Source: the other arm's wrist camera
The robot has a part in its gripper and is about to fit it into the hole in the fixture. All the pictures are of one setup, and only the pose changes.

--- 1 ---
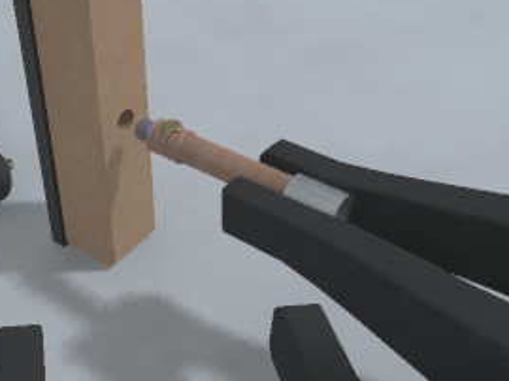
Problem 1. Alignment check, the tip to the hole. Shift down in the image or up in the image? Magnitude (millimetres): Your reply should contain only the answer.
0.0 mm
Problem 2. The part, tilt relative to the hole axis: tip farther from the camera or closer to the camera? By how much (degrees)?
0°

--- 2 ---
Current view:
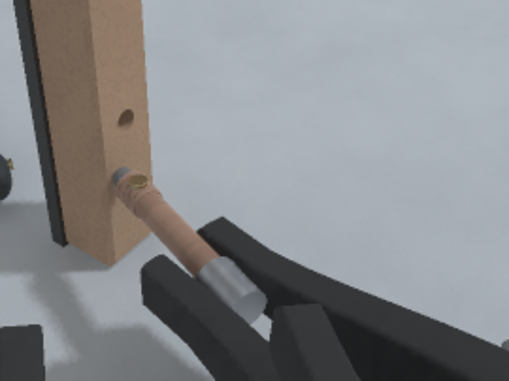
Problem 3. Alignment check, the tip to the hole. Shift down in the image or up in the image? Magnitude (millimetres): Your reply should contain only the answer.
Up, 14.5 mm
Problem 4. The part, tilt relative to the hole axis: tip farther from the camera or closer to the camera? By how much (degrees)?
Farther, 15°

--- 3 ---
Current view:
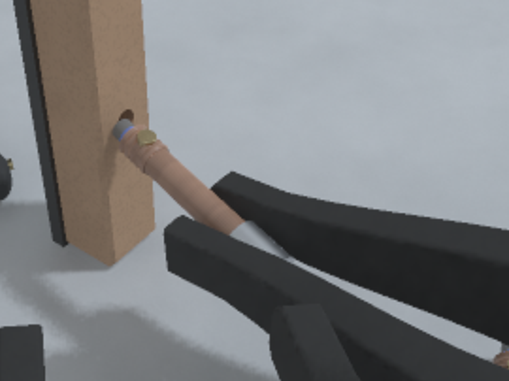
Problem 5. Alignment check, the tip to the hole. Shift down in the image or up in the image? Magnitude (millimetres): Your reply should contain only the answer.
Up, 2.2 mm
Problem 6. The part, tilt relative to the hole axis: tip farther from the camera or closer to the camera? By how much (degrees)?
Farther, 1°
